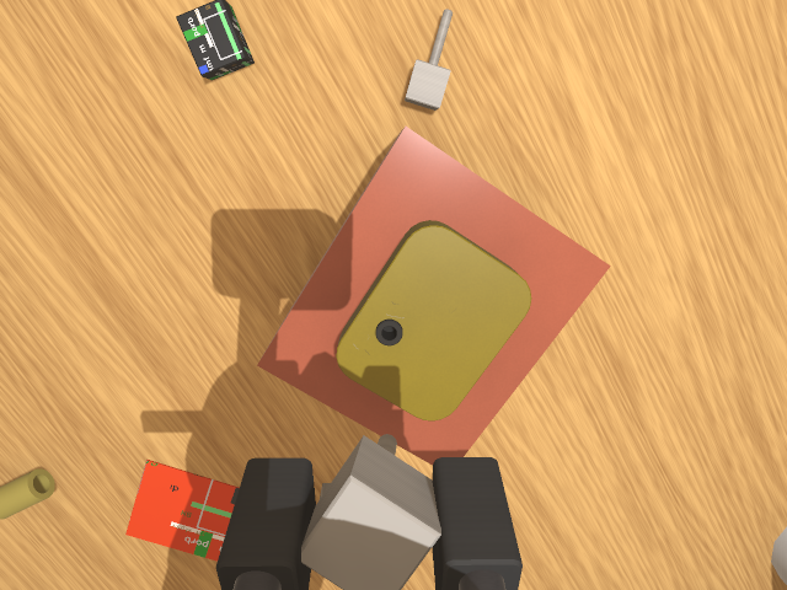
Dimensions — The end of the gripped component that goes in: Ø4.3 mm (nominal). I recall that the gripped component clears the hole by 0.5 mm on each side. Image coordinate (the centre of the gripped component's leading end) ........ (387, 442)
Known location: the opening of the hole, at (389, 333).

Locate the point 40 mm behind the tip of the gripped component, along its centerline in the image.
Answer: (367, 544)
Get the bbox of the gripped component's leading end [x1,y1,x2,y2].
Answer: [380, 435, 394, 449]
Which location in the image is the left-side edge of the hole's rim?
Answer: (381, 333)
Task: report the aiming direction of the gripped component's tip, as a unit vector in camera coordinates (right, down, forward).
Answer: [0.07, -0.12, 0.99]
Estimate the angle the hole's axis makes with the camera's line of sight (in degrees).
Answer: 19 degrees
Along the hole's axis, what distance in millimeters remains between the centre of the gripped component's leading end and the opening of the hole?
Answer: 69.0 mm
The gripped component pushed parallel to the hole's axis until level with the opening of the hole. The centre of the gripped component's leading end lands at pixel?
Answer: (387, 337)
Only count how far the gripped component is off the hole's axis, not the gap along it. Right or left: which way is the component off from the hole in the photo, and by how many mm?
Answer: Left, 0.8 mm
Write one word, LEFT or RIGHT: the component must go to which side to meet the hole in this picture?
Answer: RIGHT
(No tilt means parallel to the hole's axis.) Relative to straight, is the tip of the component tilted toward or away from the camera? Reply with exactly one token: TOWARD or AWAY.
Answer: AWAY
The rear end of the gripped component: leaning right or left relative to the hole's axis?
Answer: left
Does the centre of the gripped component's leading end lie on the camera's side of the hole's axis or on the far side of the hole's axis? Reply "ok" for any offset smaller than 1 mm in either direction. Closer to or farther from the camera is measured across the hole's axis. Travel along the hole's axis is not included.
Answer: far side
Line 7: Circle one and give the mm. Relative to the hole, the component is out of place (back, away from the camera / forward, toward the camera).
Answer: Back, away from the camera, 1.5 mm
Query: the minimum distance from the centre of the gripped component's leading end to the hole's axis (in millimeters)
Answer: 1.7 mm
